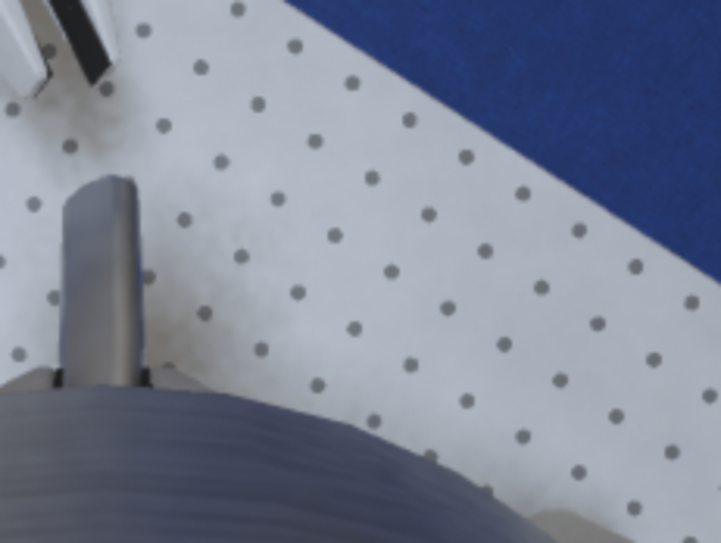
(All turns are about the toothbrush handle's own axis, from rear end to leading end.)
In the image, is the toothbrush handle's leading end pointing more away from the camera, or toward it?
Away

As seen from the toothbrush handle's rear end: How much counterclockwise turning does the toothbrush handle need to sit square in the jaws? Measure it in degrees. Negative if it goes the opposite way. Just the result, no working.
-29

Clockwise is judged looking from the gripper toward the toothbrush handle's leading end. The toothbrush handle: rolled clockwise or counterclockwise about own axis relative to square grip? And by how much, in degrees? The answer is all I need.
Counterclockwise, 29 degrees
